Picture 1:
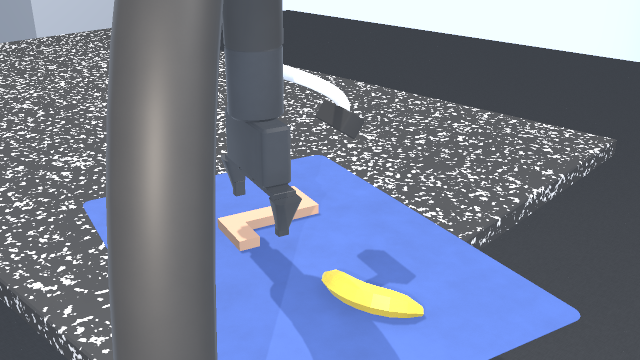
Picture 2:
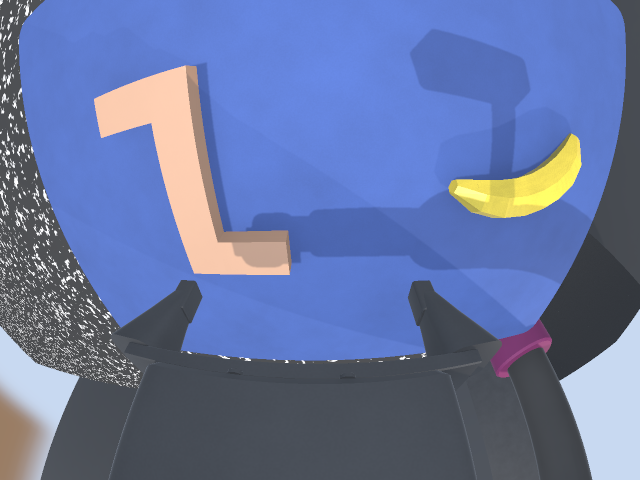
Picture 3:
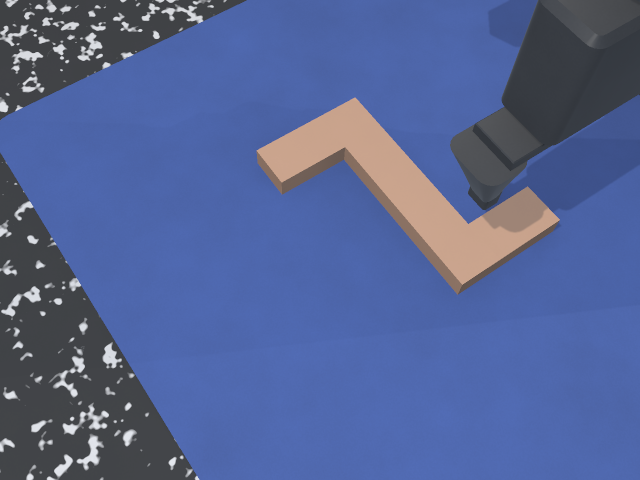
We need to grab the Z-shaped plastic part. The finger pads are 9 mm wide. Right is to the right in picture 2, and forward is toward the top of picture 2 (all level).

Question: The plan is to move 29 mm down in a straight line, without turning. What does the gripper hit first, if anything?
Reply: Nothing
